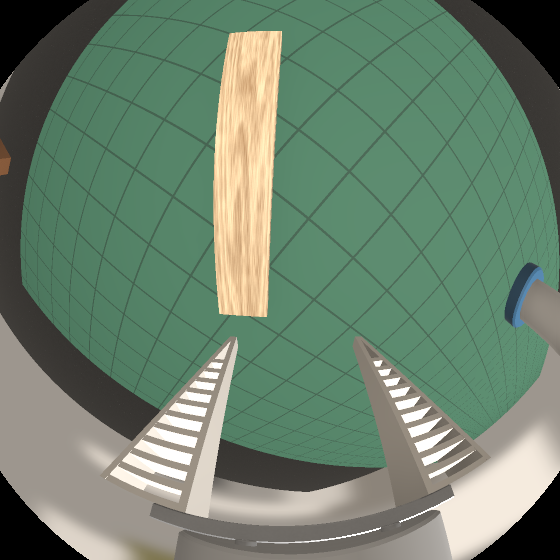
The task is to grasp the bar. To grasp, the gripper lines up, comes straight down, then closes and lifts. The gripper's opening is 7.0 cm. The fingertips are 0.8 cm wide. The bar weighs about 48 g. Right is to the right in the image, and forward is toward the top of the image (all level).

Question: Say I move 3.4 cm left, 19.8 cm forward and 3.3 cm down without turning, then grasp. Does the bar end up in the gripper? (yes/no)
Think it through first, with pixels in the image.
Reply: Open fingertips: [193, 48] and [296, 38]
Their height above the table: 0.4 cm
Way in: clear.
The fingers overlap it by 0.8 cm from their tips.
Width at the pads: 3.2 cm
Once gripped, the pads press on it head-on.
Weight: about 48 g
Center of mass: [244, 162], 9.7 cm horizontally from the middle of where it's gripped
The pads can hold that.
Answer: yes
